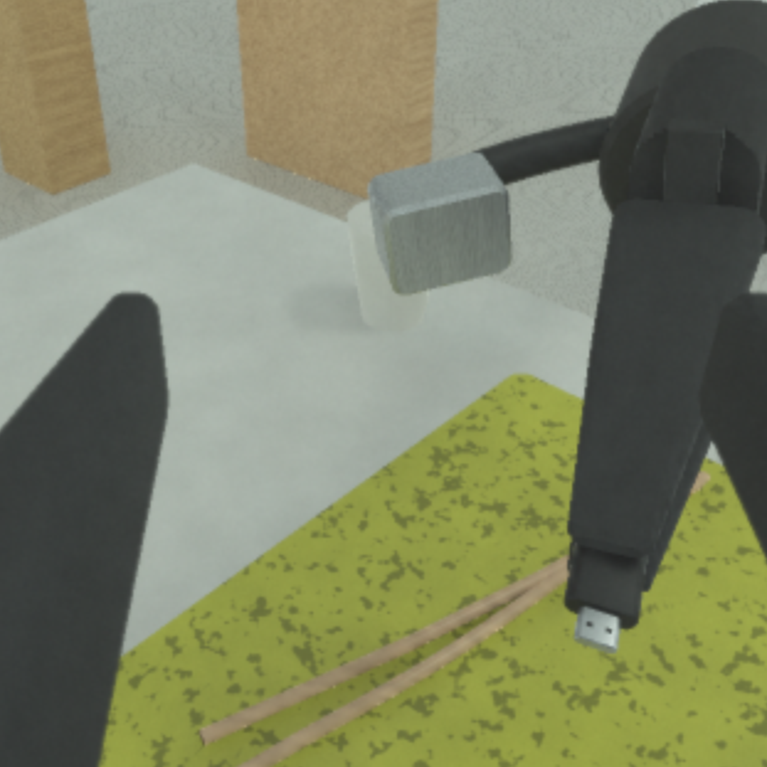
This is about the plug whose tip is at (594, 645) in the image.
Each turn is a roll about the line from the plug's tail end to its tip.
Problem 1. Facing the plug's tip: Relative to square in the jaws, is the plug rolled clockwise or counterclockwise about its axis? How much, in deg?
14 degrees clockwise

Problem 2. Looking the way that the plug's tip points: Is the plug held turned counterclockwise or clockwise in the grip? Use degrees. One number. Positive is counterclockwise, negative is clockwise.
14

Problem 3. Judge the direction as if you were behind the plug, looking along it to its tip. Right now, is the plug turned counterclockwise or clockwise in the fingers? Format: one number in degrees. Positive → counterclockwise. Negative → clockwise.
14
